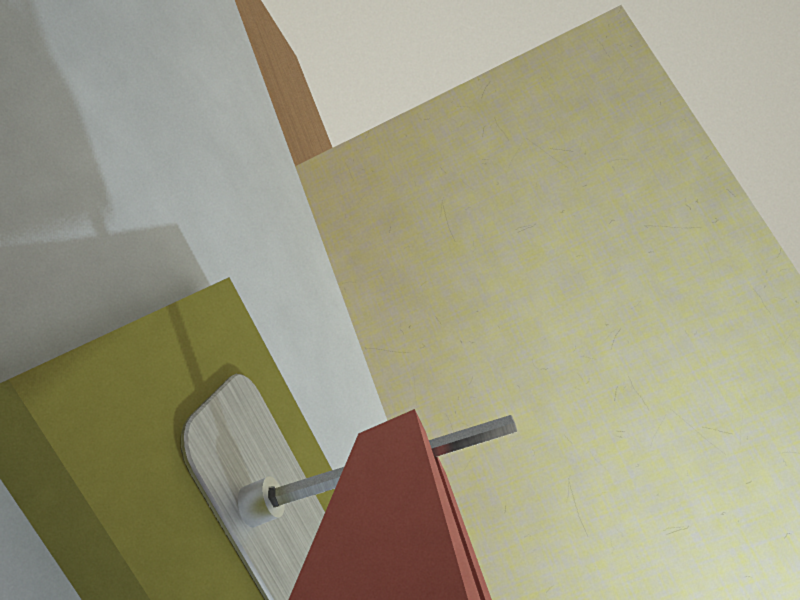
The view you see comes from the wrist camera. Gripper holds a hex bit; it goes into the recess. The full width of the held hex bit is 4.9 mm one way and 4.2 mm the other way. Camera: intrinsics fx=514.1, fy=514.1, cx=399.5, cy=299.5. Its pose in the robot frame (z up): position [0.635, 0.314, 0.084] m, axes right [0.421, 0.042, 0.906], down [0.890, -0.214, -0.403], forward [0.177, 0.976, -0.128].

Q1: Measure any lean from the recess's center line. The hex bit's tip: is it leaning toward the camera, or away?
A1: toward

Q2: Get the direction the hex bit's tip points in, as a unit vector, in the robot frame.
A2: [-0.12, -0.08, -0.99]

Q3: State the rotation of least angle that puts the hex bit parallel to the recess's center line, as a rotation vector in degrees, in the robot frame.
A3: [5, -7, 0]

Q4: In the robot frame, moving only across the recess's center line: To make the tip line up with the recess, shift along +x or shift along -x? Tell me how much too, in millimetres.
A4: 0.9 mm -x

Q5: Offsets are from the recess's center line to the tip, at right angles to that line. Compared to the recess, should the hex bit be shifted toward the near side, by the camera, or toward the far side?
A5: Toward the near side, 1.2 mm.

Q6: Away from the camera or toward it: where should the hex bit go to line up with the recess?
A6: Toward it

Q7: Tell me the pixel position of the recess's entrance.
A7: (273, 496)

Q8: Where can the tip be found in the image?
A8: (278, 496)

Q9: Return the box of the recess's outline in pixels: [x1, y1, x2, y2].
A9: [268, 487, 278, 506]

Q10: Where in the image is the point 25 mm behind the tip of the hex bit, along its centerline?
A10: (374, 466)

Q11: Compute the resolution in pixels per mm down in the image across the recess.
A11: 4.2

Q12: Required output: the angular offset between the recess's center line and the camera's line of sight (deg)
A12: 63

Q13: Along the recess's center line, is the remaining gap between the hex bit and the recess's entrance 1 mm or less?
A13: yes

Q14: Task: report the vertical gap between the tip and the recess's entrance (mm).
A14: 0.4

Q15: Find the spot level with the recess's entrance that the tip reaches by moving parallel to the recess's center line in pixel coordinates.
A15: (276, 497)
